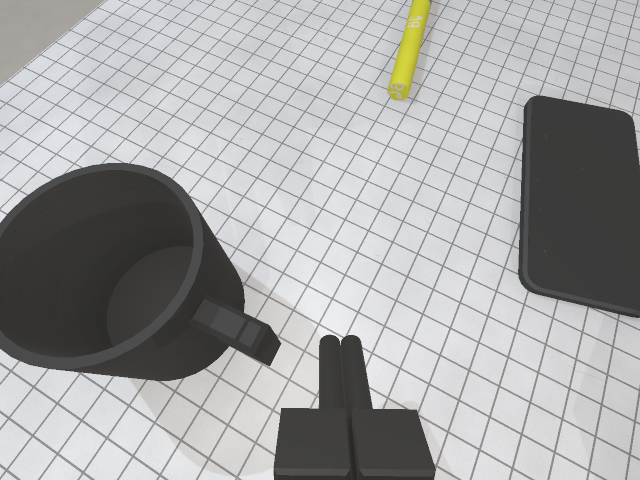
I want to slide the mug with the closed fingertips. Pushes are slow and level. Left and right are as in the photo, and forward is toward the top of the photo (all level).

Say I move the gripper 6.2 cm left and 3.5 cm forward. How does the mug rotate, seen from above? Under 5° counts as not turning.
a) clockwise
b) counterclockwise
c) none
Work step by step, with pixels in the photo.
The push goes from (339, 354) to (201, 274).
In the photo, it goes mostly left.
The center of mass is at (159, 295). Projected to the push's height, it's at (148, 287).
The push's line passes above the center of mass.
Pushing left, above the center of mass, turns it counterclockwise.
Answer: b
